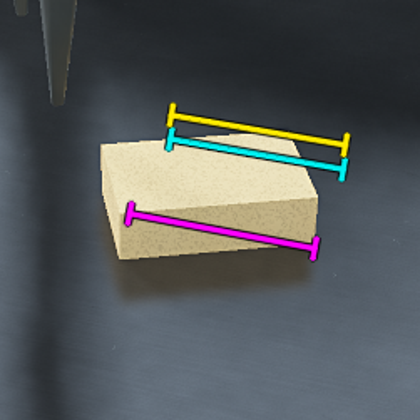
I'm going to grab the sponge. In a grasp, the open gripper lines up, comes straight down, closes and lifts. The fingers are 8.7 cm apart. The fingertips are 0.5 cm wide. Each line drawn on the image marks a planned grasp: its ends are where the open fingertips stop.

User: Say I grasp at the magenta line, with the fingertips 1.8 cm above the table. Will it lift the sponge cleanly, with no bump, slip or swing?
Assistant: No
